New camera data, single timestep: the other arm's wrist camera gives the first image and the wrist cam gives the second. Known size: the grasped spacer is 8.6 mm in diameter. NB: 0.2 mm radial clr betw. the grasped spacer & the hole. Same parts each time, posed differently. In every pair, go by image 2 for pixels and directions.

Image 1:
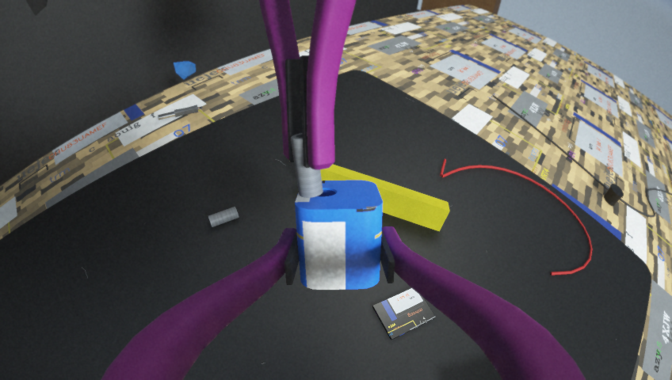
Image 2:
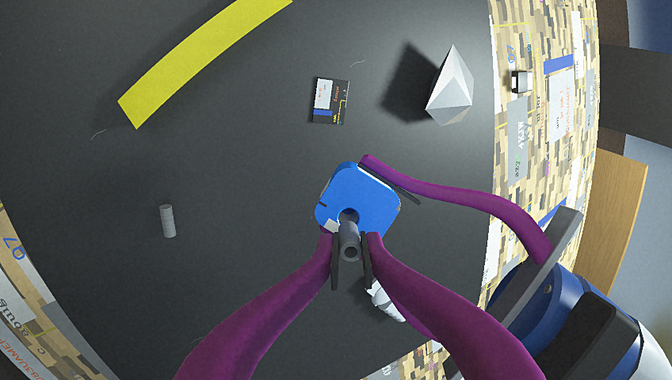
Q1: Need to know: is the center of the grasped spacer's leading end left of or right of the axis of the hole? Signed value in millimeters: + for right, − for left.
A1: 0
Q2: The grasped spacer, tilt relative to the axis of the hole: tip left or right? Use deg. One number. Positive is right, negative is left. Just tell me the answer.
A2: -2
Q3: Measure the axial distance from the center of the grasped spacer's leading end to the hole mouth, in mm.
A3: 1 mm

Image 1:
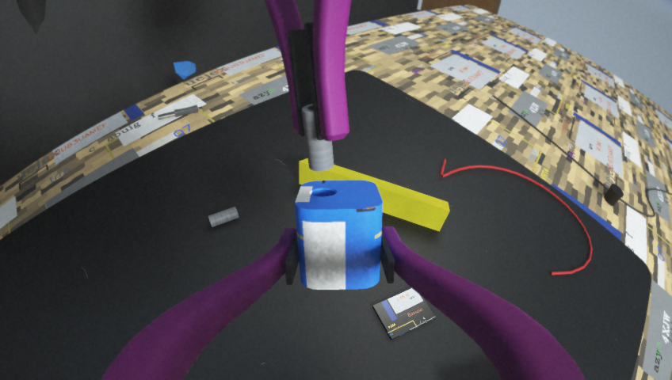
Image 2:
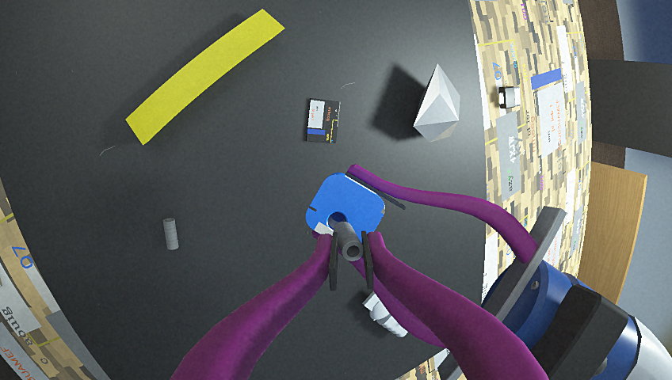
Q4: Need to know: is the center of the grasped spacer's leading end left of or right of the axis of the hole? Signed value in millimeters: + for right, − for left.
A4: 3
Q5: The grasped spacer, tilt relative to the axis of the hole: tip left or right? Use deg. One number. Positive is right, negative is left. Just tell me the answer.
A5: -12
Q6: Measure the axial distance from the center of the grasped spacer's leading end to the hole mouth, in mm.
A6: 11 mm
